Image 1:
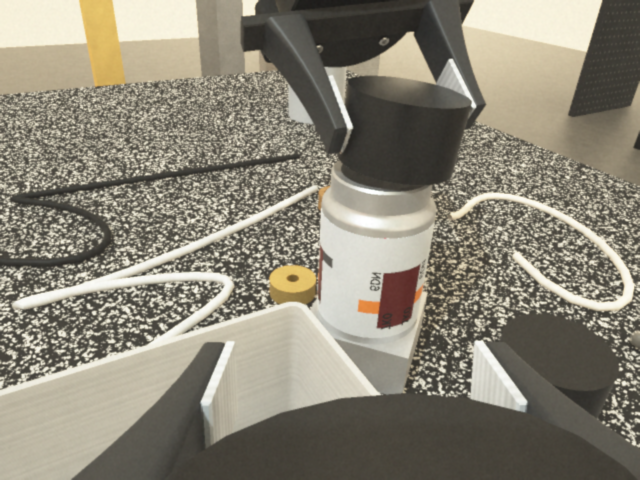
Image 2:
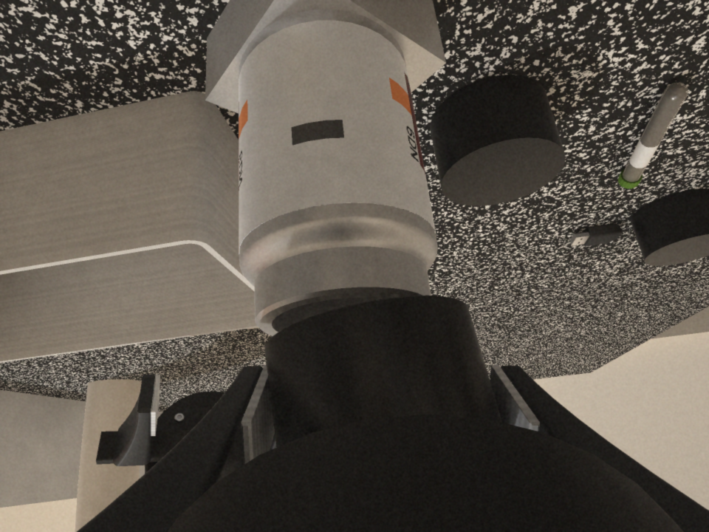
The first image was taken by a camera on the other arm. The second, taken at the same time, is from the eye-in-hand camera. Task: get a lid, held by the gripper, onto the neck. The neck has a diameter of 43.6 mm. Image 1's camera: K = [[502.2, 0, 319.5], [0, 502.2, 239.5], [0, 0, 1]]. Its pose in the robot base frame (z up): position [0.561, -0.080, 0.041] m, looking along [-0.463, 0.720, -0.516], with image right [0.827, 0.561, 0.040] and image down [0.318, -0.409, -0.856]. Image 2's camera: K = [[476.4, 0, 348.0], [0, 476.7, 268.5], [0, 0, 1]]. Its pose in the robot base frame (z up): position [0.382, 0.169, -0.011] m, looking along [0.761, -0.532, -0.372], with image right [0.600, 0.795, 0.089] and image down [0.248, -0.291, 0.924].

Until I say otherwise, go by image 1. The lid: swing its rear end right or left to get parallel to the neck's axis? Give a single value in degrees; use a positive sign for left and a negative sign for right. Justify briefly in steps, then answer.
Leading end at (394, 162)
30 mm back along its center line: (409, 91)
If it were straight, that would be at (402, 91)
The difference has a component of 6.1 px right
At about 2.54 px/mm, that's 6.1 / 2.54 = 2.4 mm
Its rear end leans asin(2.4 / 30) = 5° that way, so its leading end points left
=> 5
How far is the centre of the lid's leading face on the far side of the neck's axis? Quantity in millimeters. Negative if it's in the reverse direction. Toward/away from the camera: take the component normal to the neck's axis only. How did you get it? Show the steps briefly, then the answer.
Image 1: leading end at (394, 162), neck at (382, 170)
Image 2: leading end at (367, 332), neck at (344, 321)
Let g be the gap along the axis, d the offset away from image 1's camera, and s the offset to the right in image 1
s ≈ 4.5 mm
In image 1 it looks 4.1 mm out along the axis: 0.92 g + 0.39 d = 4.1
In image 2 it looks 3.3 mm out along the axis: 0.96 g - 0.24 d + 0.13 s = 3.3
Solving: g = 3.4 mm, d = 2.4 mm
=> 2.4
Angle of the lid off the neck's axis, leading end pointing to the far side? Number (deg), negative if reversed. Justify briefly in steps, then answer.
Leading end at (394, 162)
30 mm back along its center line: (409, 91)
If it were straight, that would be at (402, 91)
The difference has a component of 0.9 px to the far side
At about 0.64 px/mm, that's 0.9 / 0.64 = 1.4 mm
Its rear end leans asin(1.4 / 30) = 3° that way, so its leading end points to the near side
=> -3
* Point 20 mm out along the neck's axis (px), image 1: (387, 125)
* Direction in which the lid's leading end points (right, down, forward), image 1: [-0.13, 0.87, 0.48]
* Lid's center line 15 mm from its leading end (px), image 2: (379, 394)
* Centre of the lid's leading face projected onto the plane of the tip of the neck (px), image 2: (365, 319)
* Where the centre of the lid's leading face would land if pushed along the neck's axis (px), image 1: (393, 169)
